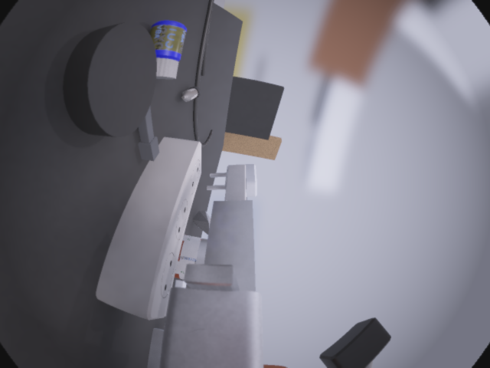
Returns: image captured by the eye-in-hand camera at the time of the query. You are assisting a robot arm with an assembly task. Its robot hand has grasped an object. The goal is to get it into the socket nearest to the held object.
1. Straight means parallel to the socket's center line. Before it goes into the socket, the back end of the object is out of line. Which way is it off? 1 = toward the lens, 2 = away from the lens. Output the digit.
1

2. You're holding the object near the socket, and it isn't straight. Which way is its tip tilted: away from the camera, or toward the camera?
away

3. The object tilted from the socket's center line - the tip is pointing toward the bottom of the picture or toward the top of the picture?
down

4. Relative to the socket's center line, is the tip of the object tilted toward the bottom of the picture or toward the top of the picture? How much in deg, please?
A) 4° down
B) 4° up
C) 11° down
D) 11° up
C

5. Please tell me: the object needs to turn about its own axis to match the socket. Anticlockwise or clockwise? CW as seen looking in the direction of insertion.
anticlockwise

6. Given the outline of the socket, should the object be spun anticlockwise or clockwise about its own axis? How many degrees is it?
anticlockwise, 10°

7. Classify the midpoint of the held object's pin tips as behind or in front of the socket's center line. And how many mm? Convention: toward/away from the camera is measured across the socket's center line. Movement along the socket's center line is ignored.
Hard to tell from this view: somewhere between 7.0 mm in front and 15.0 mm behind. A closer look or another angle would help.
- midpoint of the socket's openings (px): (195, 176)
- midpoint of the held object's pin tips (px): (208, 181)
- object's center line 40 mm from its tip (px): (249, 179)
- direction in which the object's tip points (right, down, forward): [-1.00, 0.03, 0.03]
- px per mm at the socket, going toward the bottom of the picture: 1.0
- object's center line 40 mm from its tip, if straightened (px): (248, 188)
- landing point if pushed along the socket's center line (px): (195, 179)
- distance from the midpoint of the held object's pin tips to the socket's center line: 3.5 mm
